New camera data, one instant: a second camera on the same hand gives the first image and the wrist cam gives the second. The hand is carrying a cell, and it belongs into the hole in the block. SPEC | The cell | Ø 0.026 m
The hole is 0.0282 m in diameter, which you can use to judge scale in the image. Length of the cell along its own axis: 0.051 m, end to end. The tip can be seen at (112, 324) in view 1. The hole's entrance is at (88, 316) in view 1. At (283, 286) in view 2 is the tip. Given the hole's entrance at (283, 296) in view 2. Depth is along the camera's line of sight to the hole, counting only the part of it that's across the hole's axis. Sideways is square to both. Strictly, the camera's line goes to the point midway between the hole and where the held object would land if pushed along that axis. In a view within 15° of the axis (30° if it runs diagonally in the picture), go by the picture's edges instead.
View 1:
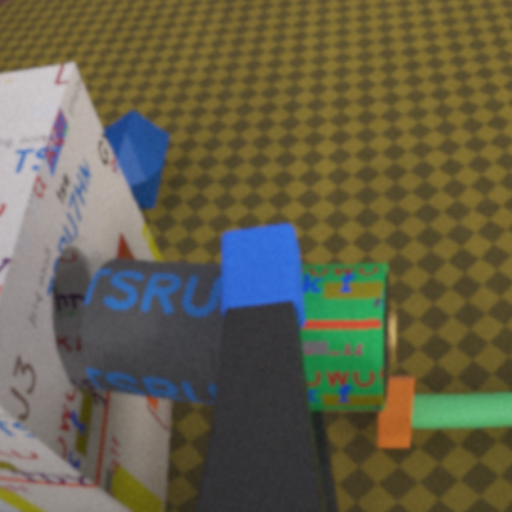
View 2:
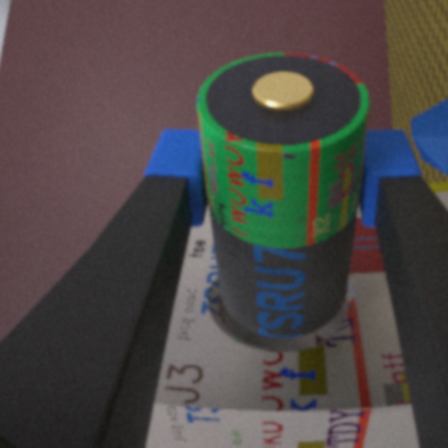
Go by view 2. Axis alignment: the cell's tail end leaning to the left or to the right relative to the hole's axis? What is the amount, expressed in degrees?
0 degrees
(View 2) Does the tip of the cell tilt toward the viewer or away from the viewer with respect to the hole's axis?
Away
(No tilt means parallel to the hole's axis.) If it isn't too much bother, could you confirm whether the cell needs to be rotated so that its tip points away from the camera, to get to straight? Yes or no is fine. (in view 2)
No
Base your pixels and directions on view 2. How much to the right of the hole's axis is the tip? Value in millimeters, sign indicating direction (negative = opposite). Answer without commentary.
+0.1
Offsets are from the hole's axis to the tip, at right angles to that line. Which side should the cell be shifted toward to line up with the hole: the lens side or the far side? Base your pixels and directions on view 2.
the far side
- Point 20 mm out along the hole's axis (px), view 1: (189, 310)
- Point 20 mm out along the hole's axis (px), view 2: (283, 227)
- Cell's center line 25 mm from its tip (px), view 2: (283, 208)
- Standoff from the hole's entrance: 5.1 mm
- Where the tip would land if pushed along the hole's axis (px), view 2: (283, 303)
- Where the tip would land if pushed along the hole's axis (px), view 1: (87, 325)
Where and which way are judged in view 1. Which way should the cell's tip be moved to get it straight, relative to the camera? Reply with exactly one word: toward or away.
toward
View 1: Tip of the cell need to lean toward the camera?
Yes
